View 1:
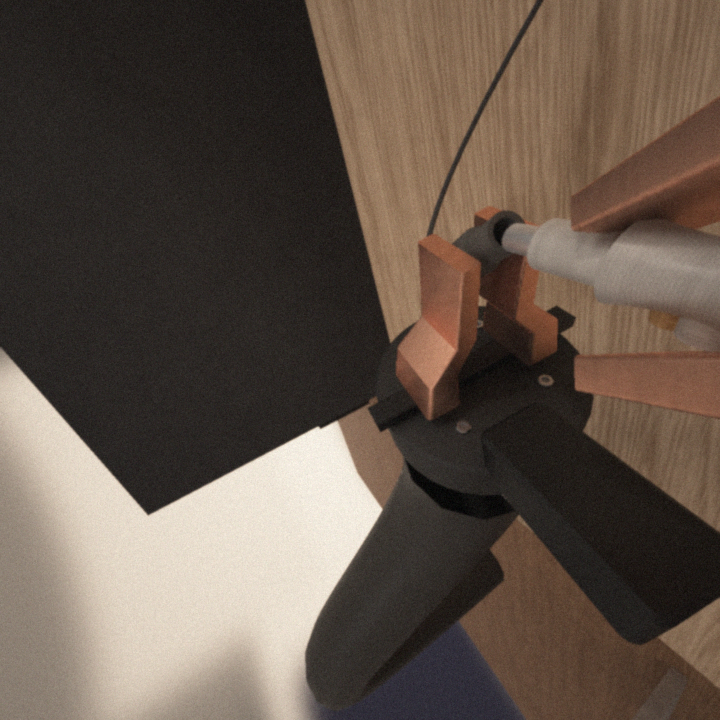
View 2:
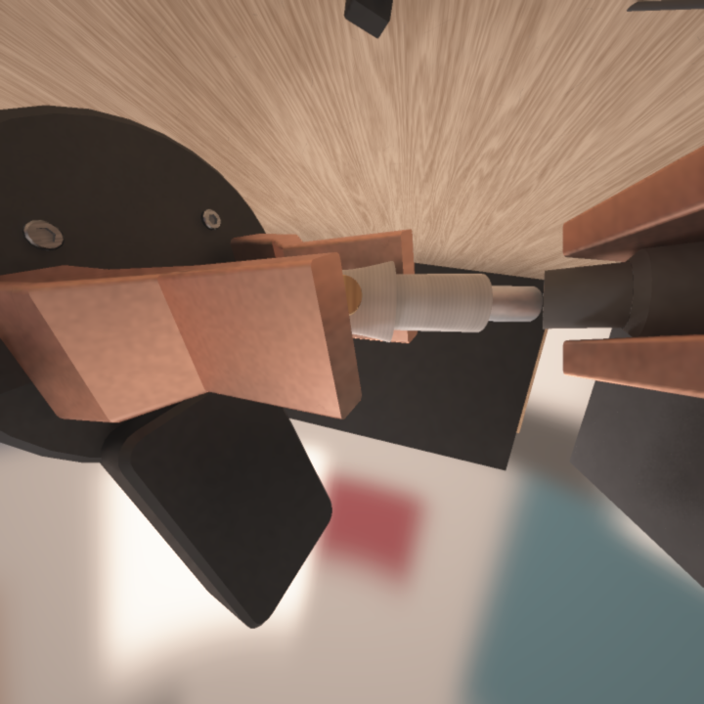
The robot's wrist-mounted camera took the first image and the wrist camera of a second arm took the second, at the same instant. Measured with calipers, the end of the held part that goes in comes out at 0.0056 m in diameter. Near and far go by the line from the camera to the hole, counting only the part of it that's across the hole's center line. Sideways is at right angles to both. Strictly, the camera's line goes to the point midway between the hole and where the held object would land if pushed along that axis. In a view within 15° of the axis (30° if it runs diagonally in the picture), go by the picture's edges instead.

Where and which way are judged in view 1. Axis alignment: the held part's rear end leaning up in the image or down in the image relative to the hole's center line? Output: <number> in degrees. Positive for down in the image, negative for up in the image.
33

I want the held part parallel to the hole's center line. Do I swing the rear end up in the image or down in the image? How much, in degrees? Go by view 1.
33° up

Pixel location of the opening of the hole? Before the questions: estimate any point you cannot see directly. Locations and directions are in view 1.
(507, 232)

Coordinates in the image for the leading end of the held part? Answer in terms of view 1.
(512, 237)

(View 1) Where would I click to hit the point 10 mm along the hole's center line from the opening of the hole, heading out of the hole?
(541, 208)

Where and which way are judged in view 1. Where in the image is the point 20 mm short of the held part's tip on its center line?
(609, 258)

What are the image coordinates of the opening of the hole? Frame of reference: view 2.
(543, 300)

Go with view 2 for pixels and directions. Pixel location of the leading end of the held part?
(531, 304)

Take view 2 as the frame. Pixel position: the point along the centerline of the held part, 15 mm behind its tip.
(439, 303)

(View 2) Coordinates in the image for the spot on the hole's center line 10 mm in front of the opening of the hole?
(477, 304)

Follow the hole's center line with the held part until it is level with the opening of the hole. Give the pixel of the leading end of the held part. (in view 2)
(543, 303)

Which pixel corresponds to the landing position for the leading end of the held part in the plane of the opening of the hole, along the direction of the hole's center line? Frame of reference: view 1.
(507, 240)

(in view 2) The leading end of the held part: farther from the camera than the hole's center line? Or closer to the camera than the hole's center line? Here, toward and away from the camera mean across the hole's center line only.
Closer
